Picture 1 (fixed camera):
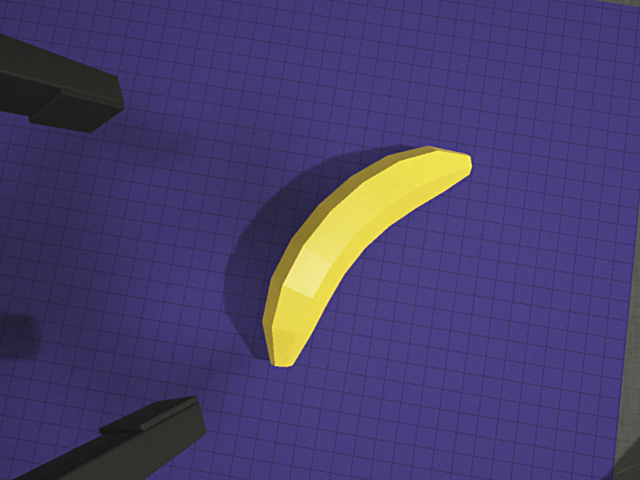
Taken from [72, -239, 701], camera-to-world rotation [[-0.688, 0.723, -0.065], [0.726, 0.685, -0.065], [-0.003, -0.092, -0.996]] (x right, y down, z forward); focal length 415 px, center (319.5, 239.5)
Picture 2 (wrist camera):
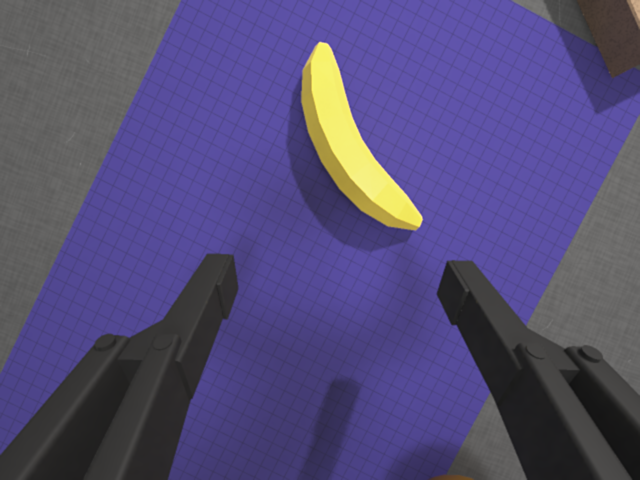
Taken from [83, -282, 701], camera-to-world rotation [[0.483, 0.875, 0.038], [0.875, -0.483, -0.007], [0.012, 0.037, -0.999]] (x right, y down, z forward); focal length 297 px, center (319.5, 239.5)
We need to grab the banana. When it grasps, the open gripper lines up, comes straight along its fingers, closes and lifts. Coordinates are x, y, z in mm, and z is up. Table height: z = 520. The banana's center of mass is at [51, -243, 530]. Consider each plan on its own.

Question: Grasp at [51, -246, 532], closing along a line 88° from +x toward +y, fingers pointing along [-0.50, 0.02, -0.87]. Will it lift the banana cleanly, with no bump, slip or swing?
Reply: Yes

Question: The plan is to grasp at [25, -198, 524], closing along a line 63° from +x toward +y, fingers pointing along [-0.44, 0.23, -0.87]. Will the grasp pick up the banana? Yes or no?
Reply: No

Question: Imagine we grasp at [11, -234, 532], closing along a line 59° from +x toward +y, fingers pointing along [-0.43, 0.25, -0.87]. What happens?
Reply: It's held firmly, and lifts cleanly.

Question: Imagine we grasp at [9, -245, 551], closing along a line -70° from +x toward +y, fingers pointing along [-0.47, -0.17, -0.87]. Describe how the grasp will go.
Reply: The fingers miss it, and close on air.

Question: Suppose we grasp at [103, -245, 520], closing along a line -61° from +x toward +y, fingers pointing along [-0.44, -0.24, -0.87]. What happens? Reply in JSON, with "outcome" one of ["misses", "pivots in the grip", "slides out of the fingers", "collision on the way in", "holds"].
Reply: {"outcome": "collision on the way in"}
